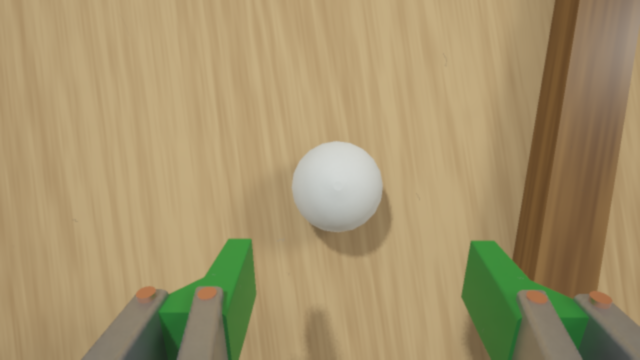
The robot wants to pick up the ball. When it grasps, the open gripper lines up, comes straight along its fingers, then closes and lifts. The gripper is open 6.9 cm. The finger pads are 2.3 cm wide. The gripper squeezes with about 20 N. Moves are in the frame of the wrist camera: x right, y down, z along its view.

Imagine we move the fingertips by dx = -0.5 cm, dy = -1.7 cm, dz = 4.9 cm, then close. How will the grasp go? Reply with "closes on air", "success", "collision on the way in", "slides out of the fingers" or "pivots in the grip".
success

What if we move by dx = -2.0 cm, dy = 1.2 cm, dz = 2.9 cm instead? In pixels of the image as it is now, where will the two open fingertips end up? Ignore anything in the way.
(216, 280) and (387, 281)

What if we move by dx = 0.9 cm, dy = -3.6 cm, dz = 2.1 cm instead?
(286, 162) and (467, 162)

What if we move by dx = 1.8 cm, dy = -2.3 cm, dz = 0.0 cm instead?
(307, 196) and (519, 198)
